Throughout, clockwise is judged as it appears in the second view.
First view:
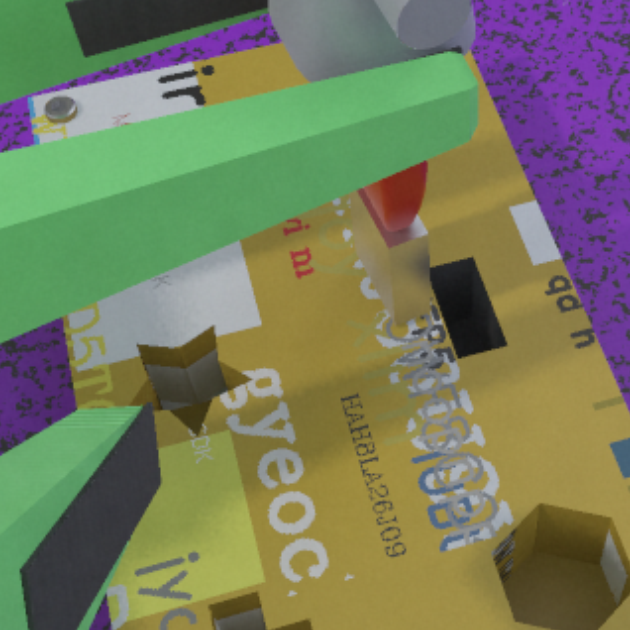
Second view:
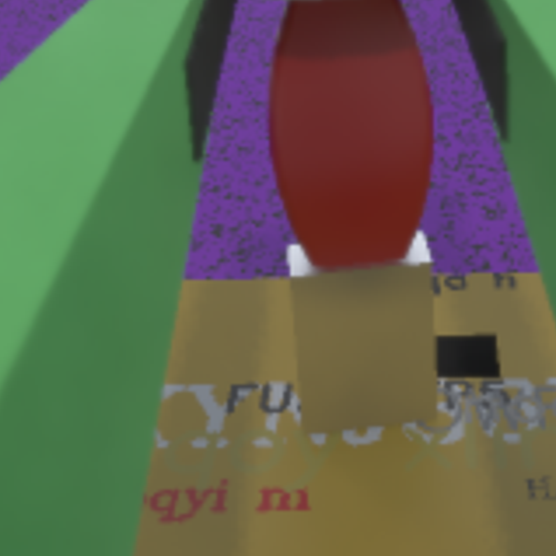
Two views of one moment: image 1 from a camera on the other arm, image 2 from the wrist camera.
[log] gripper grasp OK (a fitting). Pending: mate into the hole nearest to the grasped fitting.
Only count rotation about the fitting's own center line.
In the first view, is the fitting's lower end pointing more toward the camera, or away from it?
away

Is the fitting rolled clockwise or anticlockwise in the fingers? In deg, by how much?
anticlockwise, 3.4°

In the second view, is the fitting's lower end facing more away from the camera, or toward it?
away
